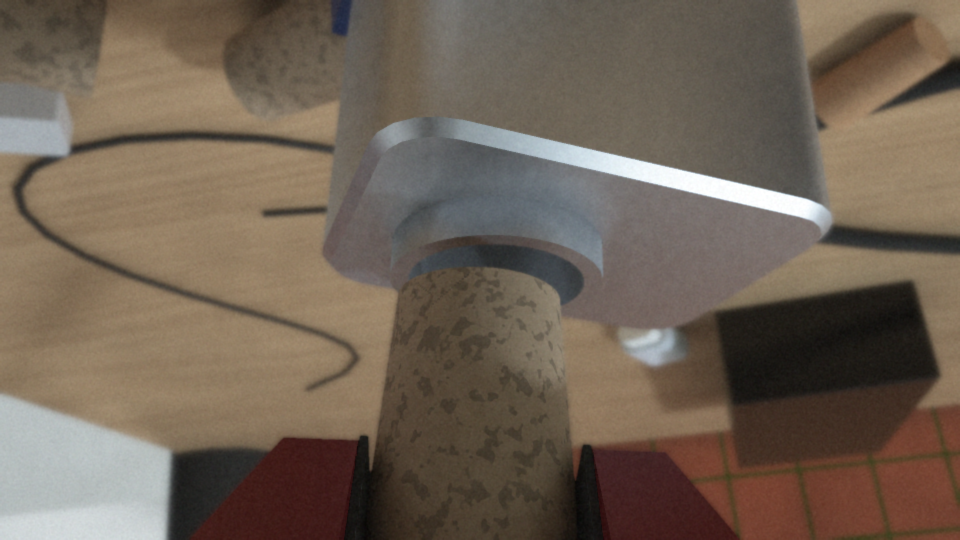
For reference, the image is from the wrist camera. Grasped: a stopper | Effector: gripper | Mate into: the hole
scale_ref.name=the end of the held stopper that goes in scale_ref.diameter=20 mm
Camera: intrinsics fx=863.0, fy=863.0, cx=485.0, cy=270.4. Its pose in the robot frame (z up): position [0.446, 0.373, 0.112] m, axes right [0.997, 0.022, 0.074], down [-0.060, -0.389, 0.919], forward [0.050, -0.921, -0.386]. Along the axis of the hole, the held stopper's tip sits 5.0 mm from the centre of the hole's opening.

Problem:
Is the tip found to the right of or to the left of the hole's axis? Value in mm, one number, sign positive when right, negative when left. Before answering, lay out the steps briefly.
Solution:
Tip at (478, 301), hole at (496, 283)
Gap along the axis ≈ 5.0 mm
Pushed straight in, it lands at (480, 258)
Its miss has a component of 16.8 px left
Scale that way ≈ 8.82 px/mm
Offset = 16.8 / 8.82 = 1.9 mm
Answer: -1.9

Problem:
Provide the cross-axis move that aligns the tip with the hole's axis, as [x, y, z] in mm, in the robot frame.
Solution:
[2.0, -6.5, 0.4]

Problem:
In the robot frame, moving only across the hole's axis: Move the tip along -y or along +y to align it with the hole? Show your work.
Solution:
Move right ≈ 1.9 mm, along [0.99, 0.01, 0.10]
Move to the far side ≈ 6.6 mm, along [0.01, -1.00, 0.04]
y: 1.9 × 0.01 + 6.6 × -1.0 = -6.6 mm
Answer: -y

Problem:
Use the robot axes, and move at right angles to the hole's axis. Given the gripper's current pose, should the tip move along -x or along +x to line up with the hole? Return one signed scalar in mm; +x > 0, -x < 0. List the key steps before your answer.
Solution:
Move right ≈ 1.9 mm, along [0.99, 0.01, 0.10]
Move to the far side ≈ 6.6 mm, along [0.01, -1.00, 0.04]
x: 1.9 × 0.99 + 6.6 × 0.01 = 1.9 mm
Answer: +1.9

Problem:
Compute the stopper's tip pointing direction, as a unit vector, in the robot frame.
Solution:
[0.10, -0.03, -0.99]

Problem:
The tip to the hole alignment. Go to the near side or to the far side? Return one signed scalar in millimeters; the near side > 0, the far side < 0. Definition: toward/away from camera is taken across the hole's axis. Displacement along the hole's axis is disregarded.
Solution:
-6.6

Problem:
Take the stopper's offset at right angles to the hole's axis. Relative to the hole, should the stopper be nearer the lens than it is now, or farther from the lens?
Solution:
Farther

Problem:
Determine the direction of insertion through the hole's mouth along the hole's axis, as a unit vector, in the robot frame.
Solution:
[0.10, -0.03, -0.99]
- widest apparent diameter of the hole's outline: 175 px
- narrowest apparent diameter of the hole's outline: 72 px
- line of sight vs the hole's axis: 66°
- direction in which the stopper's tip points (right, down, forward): [0.03, -0.91, 0.42]
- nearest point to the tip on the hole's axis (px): (495, 323)
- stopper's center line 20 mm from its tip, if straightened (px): (472, 489)
